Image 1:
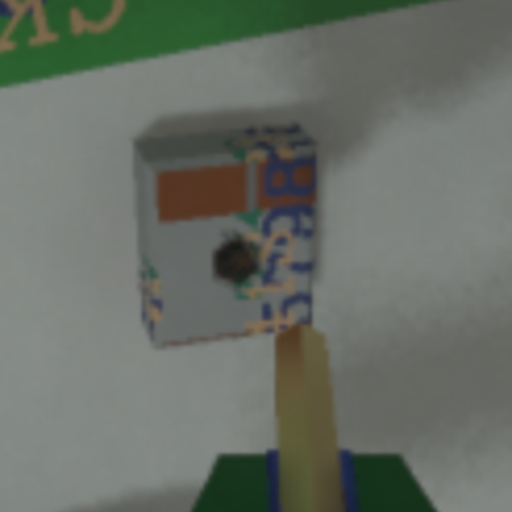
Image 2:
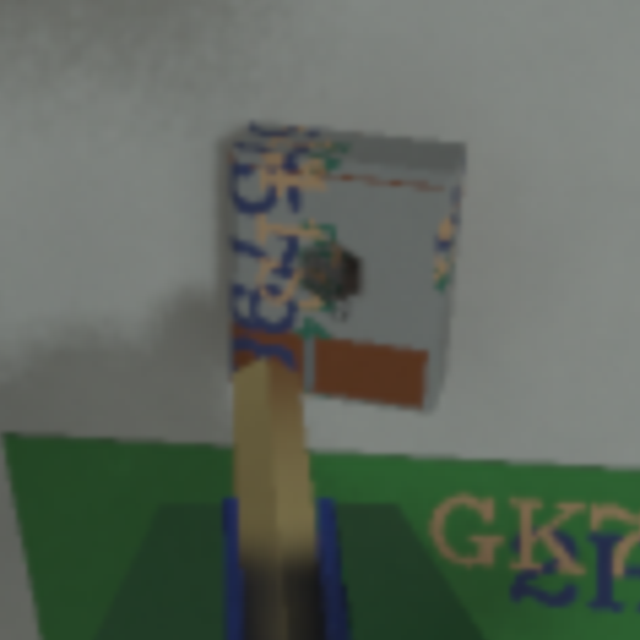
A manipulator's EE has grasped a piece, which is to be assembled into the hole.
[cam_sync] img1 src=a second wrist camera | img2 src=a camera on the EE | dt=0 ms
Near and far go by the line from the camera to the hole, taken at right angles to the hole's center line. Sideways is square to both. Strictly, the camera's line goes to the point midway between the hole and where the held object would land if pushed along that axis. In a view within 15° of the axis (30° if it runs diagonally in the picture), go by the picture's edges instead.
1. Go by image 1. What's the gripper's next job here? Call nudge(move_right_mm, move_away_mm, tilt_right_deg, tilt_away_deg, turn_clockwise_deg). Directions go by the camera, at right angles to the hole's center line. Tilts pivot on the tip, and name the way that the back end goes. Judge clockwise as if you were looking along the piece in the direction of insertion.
nudge(-0.7, -0.1, 14, 9, 0)
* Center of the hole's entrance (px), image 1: (239, 262)
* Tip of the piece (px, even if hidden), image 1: (299, 346)
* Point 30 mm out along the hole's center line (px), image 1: (308, 369)
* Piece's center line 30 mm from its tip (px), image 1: (309, 493)
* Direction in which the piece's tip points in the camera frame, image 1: [0.00, -0.52, 0.86]
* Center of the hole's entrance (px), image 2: (329, 276)
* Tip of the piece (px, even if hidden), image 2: (265, 388)
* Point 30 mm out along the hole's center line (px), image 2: (258, 413)
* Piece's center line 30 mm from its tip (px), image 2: (278, 584)
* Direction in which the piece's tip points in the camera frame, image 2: [0.00, -0.52, 0.86]
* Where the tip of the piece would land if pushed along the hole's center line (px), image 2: (323, 277)
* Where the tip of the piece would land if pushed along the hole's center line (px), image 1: (243, 260)
